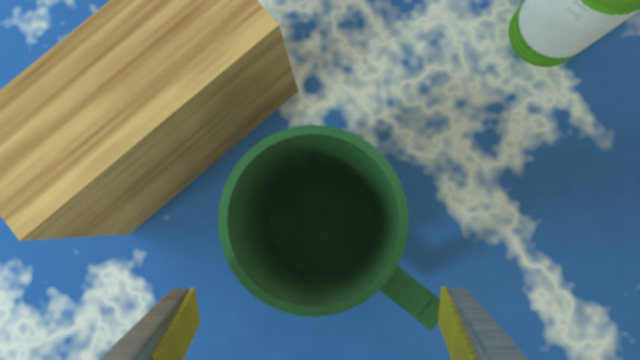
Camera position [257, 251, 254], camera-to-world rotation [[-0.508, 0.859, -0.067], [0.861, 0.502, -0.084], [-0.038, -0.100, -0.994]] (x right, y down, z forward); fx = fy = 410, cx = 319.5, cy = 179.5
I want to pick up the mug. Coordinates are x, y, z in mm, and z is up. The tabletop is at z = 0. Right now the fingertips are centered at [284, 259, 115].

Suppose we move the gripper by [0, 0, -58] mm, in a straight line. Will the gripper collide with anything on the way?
Yes

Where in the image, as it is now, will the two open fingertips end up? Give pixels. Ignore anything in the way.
[238, 280] and [408, 279]

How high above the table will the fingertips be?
57 mm

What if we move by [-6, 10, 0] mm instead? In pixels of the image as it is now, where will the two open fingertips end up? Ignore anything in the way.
[232, 304] and [474, 303]
